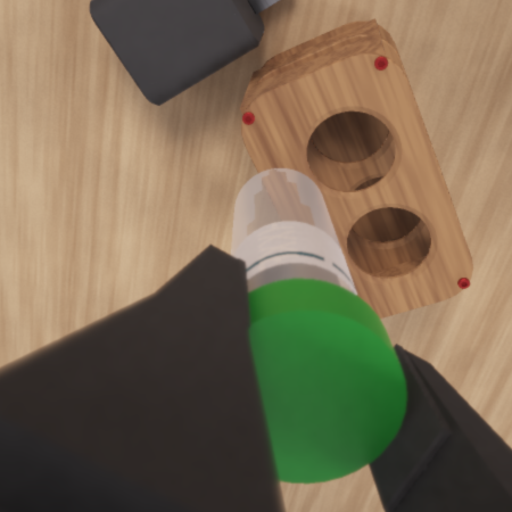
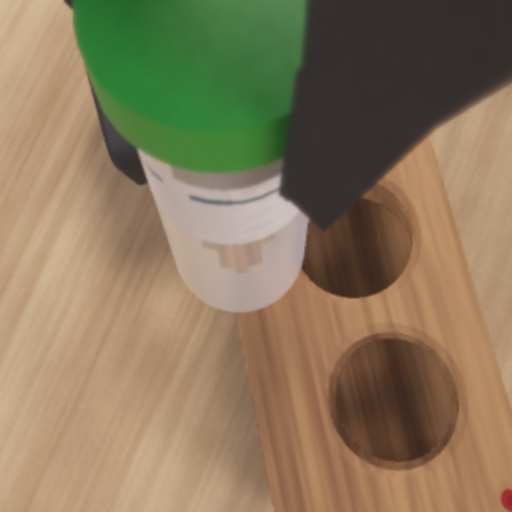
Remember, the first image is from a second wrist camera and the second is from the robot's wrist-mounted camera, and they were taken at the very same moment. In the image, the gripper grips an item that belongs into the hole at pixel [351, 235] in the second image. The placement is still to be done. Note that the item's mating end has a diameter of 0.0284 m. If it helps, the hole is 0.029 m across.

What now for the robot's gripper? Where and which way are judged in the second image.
Tilt the item's tail end 8 degrees left and 8 degrees down in the image, pivoting on its tip. Move the item 24 mm right and 5 mm up in the image. Then slide it straight in.
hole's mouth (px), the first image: [350, 154]
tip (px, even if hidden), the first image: [279, 211]
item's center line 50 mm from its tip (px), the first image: [287, 274]
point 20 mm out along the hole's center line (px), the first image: [352, 179]
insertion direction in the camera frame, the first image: [0.15, -0.48, 0.86]
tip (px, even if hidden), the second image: [239, 247]
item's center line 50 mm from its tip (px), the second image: [231, 165]
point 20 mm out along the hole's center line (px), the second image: [346, 221]
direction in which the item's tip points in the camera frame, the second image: [0.05, 0.49, 0.87]
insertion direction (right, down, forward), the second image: [0.19, 0.36, 0.91]
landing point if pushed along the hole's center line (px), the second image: [254, 260]
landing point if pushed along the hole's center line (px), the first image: [284, 181]
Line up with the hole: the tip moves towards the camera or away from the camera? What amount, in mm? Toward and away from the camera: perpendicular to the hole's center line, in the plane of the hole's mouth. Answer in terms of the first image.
towards, 11 mm
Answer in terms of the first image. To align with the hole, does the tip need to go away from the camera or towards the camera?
towards
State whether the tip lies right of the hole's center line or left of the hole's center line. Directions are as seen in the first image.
left
